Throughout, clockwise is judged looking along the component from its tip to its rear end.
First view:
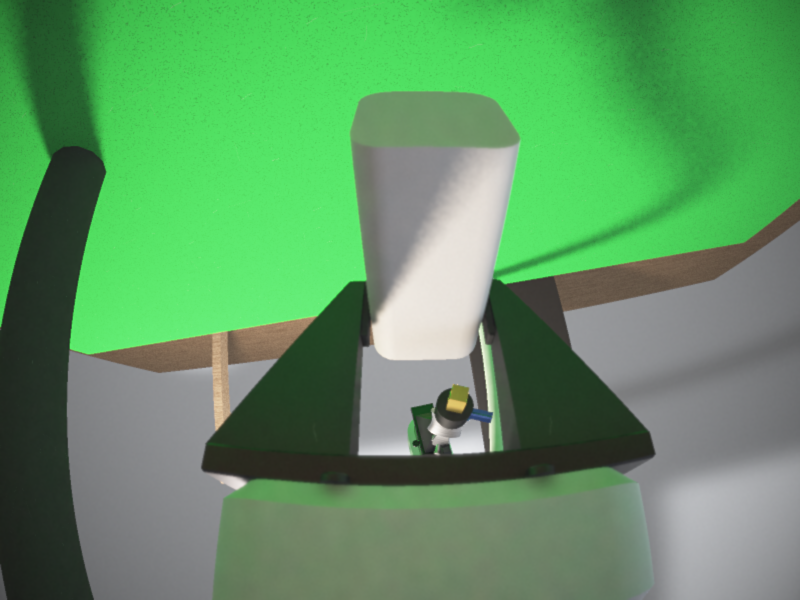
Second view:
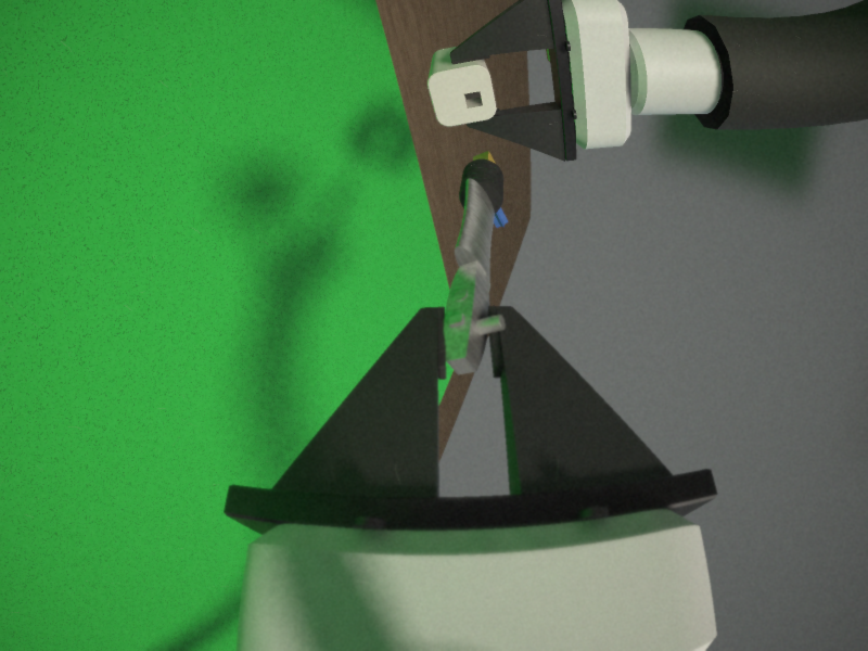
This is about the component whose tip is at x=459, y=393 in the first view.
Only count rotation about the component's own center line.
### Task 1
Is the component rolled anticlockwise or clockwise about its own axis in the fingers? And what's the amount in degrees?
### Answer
Clockwise, 28°
